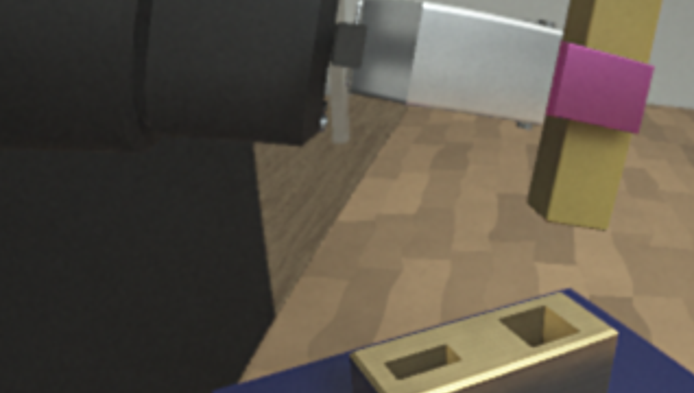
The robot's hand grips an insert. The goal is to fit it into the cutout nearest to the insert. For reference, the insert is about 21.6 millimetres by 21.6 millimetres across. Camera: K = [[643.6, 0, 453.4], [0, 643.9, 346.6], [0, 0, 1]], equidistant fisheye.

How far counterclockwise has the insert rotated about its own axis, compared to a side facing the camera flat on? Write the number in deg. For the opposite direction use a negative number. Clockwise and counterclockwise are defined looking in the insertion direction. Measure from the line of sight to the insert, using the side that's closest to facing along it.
23
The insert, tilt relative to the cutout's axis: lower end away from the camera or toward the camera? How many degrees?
Toward, 9°
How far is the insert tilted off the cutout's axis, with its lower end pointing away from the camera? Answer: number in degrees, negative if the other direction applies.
-9
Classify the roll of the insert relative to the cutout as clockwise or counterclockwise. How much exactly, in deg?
Clockwise, 20°
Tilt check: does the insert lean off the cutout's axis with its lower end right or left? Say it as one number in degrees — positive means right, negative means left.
-8
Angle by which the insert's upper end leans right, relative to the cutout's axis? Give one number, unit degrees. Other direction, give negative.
8
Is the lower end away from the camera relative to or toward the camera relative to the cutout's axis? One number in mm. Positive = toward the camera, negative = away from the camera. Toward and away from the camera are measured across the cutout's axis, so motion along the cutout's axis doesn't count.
3.2
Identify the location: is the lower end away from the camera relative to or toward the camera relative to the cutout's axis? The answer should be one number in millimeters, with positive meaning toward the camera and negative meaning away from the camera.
3.2
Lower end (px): (565, 217)
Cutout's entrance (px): (538, 325)
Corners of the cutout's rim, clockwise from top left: (496, 319), (545, 304), (581, 331), (532, 348)
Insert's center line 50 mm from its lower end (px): (600, 65)
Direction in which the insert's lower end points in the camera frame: [-0.18, 0.88, 0.44]
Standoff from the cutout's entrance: 43.5 mm
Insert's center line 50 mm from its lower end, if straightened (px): (577, 63)
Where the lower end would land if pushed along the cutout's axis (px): (553, 331)
